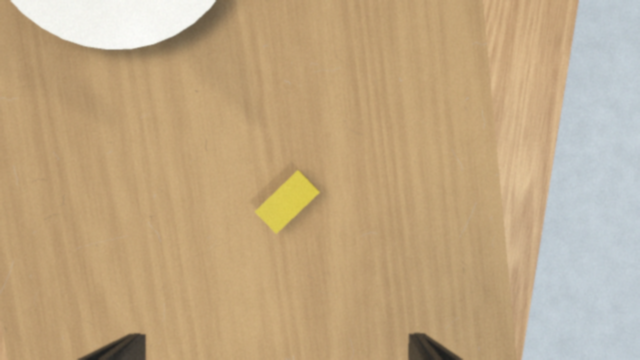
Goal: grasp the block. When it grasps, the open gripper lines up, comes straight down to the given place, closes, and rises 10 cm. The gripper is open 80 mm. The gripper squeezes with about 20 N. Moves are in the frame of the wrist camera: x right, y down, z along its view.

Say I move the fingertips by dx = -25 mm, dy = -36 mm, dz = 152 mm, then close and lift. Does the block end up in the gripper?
Yes

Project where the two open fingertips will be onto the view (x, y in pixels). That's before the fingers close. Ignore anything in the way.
[222, 198] and [322, 199]

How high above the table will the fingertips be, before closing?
5 mm

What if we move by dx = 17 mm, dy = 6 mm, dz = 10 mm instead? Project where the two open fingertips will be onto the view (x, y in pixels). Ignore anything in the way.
[215, 348] and [449, 347]

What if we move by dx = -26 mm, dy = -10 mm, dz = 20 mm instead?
[107, 291] and [324, 291]

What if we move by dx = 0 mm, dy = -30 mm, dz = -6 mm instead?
[135, 252] and [413, 253]

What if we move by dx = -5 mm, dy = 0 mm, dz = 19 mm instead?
[162, 317] and [379, 317]

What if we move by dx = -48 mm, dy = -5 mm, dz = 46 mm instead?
[97, 279] and [274, 279]

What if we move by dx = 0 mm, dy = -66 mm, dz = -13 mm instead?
[119, 122] and [421, 126]
